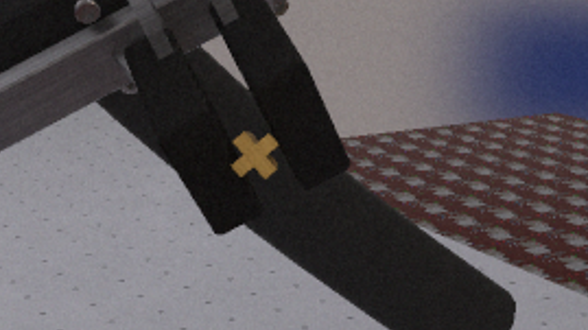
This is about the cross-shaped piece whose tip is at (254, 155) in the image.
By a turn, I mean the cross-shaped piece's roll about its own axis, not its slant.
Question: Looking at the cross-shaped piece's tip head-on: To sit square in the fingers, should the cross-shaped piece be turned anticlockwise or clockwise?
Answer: clockwise

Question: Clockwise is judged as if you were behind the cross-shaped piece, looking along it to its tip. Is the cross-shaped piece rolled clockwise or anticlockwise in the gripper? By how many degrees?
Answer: 13° clockwise
